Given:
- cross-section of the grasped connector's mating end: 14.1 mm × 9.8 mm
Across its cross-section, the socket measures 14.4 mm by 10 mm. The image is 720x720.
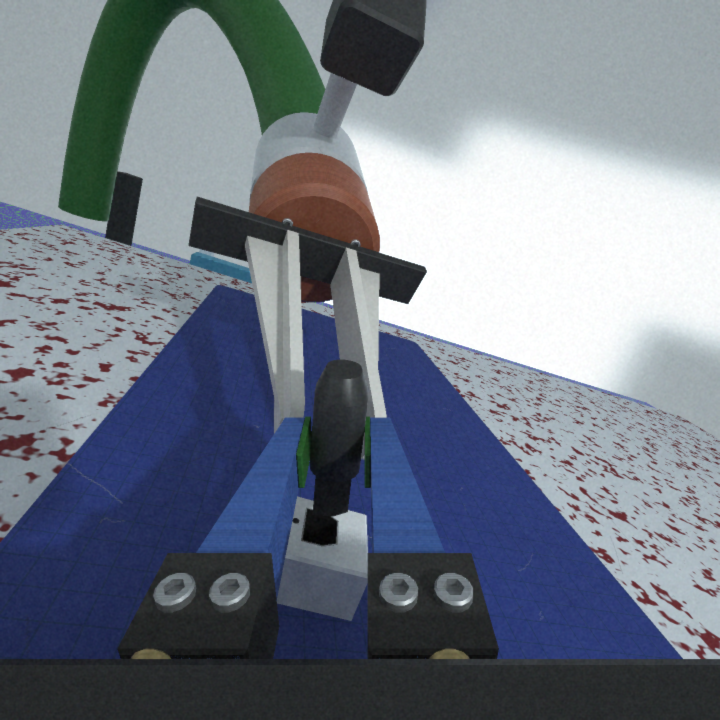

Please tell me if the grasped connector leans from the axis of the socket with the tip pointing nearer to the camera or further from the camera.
further
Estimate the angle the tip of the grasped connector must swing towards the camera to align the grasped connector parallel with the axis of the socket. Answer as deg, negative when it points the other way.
7
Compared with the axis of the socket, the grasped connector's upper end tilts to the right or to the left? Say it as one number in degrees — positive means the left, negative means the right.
12
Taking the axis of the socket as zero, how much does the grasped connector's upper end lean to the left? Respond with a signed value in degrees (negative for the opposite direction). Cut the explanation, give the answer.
12
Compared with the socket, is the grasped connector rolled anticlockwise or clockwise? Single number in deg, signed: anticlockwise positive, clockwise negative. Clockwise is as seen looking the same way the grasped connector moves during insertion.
0
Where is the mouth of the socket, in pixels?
[320, 527]
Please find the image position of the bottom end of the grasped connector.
[331, 499]
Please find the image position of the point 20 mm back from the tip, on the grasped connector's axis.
[337, 441]
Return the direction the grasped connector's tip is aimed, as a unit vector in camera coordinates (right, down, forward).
[-0.11, 0.92, 0.39]
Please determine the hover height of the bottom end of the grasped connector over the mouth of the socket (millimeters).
10.4
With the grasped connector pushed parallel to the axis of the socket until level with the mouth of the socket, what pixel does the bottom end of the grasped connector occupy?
[321, 527]
